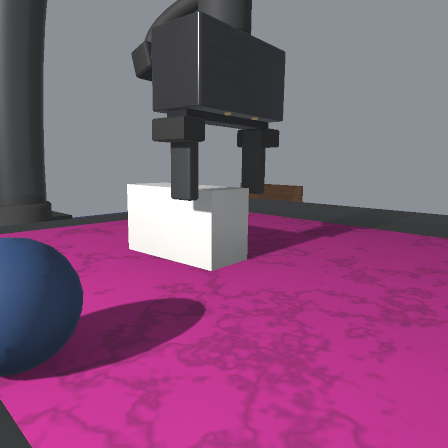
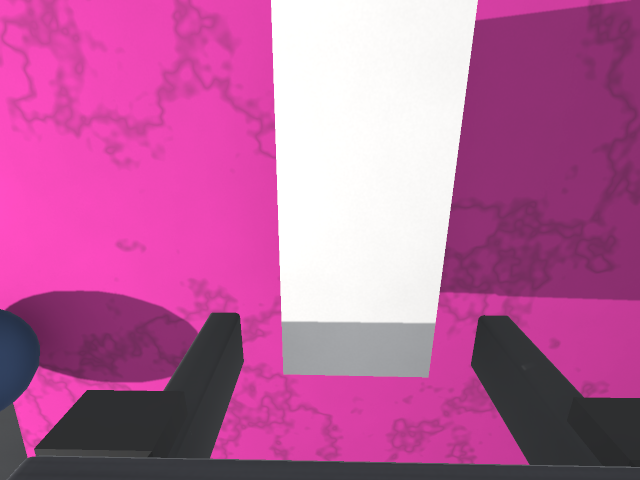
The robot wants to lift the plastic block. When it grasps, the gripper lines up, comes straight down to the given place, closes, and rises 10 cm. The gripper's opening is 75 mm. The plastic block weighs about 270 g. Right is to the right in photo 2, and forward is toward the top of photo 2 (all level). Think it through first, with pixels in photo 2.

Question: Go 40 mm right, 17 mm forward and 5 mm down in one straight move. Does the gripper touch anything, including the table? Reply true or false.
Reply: Path of the gripper's tip: (357, 338) to (483, 285)
Height above the table: 56 mm to 51 mm
After 16 mm, a finger hits the plastic block at (284, 354).
Answer: true
